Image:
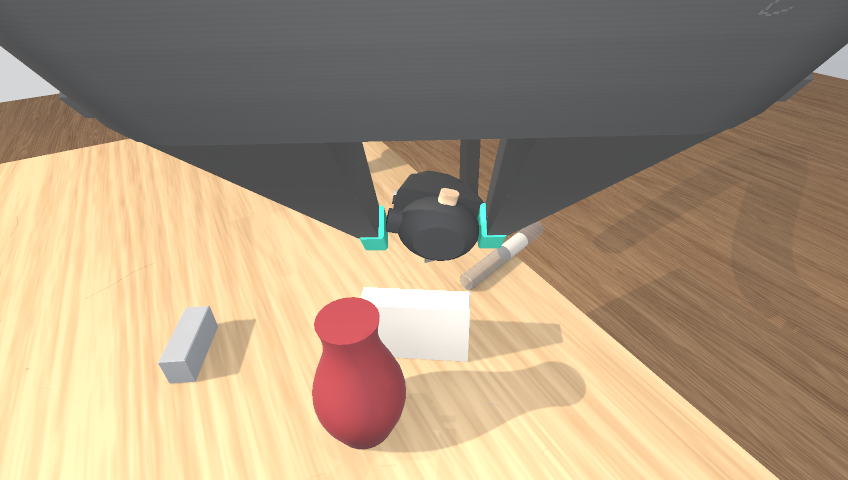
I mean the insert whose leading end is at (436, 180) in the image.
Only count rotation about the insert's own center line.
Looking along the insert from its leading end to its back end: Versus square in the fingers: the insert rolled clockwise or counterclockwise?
counterclockwise
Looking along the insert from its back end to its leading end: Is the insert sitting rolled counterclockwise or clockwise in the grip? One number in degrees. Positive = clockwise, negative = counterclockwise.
+15
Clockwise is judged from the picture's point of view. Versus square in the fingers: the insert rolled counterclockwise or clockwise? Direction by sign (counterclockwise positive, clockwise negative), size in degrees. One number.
-15
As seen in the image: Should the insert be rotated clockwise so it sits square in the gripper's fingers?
no
